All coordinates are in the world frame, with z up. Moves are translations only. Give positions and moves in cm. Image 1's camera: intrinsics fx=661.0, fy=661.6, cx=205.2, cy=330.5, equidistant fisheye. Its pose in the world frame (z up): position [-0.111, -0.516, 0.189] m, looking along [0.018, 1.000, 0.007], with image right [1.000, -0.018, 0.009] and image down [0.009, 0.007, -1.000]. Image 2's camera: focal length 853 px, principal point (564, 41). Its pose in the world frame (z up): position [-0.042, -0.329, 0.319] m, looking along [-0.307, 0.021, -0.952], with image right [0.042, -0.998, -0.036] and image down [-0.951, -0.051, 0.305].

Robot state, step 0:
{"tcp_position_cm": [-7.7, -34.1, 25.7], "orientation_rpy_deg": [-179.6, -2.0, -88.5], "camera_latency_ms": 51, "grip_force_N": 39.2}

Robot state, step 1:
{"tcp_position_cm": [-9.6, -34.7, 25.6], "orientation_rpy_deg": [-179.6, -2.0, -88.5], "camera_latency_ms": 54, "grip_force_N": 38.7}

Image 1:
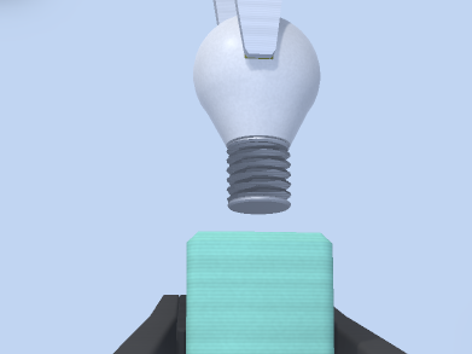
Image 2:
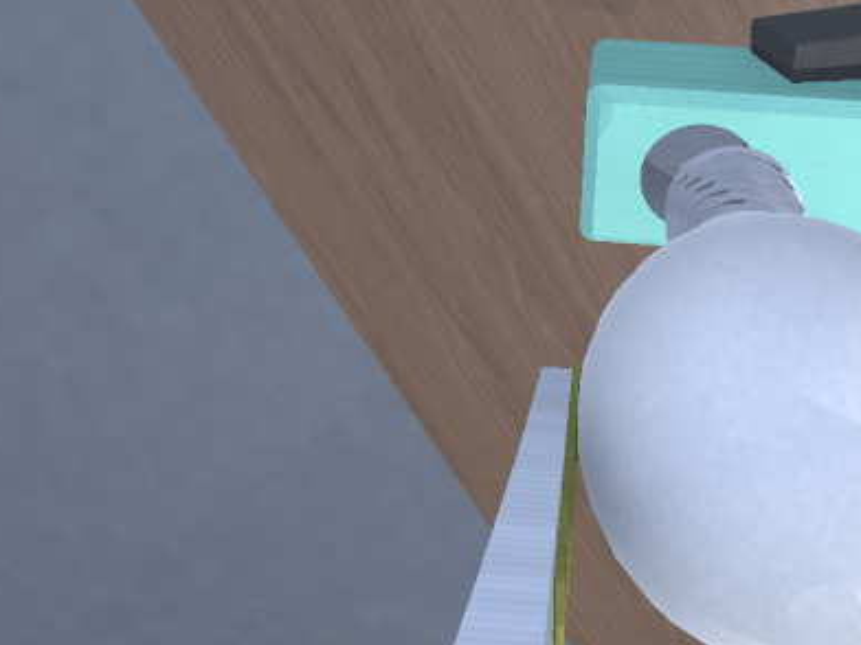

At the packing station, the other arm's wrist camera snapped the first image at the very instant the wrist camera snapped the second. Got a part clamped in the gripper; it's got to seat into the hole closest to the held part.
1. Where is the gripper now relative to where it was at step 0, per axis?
[-1.9, -0.6, -0.1]

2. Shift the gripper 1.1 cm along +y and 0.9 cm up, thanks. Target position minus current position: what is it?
[0.0, 1.1, 0.9]
